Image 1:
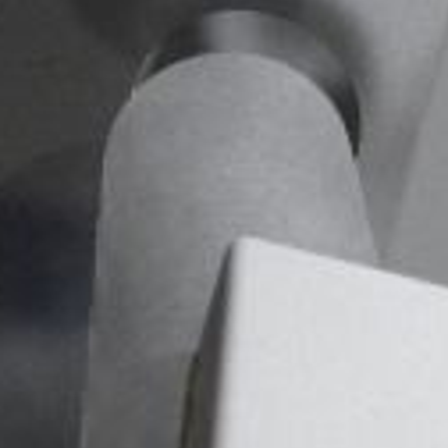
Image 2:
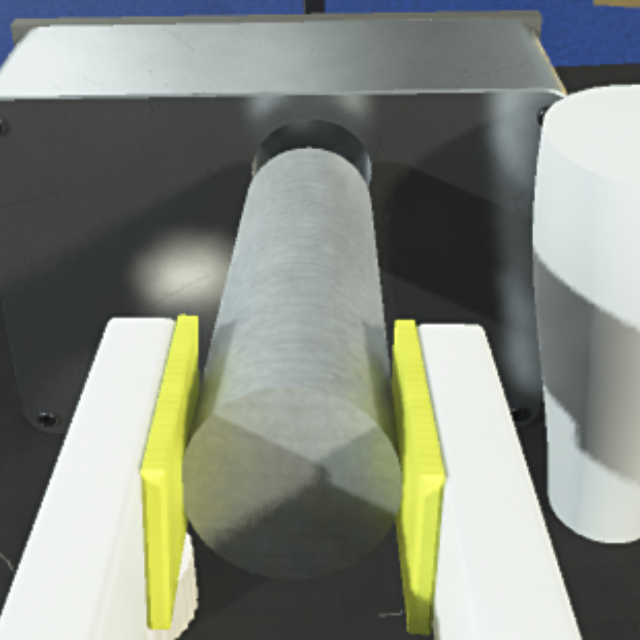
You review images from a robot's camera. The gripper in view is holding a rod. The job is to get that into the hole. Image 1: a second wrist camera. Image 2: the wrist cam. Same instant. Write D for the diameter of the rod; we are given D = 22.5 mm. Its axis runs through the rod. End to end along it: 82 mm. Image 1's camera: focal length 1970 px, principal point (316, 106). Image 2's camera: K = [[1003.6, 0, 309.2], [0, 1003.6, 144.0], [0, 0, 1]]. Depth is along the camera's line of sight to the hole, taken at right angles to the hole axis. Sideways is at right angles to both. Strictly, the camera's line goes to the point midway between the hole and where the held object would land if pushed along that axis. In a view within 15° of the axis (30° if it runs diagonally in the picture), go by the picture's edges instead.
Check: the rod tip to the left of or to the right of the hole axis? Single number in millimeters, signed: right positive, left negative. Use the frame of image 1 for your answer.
+1
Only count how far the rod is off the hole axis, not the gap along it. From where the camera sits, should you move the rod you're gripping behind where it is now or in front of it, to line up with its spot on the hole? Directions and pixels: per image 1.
Behind
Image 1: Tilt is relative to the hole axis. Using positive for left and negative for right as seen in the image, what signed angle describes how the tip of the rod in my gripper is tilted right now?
10.9°
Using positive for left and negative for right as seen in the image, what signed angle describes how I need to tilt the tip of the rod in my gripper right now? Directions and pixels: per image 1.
-10.9°
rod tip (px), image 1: (228, 170)
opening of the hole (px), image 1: (244, 123)
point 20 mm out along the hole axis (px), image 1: (208, 196)
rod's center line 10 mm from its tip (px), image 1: (231, 213)
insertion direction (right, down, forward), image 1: [0.12, -0.31, 0.94]
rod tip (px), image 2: (308, 207)
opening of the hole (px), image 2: (311, 172)
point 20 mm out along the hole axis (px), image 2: (311, 228)
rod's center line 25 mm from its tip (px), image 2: (305, 263)
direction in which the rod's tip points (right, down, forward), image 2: [0.02, -0.28, 0.96]
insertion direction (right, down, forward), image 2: [0.00, -0.46, 0.89]
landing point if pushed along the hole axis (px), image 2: (308, 169)
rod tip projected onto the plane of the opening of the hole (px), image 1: (252, 120)
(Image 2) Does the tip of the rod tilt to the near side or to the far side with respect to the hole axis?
far side
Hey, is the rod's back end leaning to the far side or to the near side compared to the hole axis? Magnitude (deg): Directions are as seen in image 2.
11.3° to the near side
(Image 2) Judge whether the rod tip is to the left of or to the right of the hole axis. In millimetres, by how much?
1 mm left
